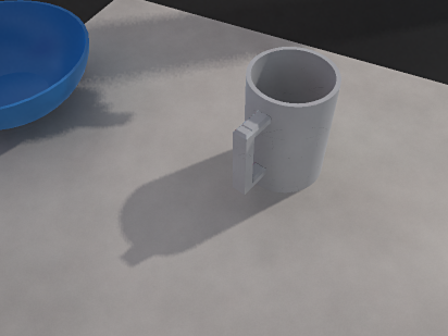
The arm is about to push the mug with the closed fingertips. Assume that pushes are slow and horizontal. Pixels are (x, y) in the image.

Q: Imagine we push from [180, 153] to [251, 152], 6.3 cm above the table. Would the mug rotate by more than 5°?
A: Yes
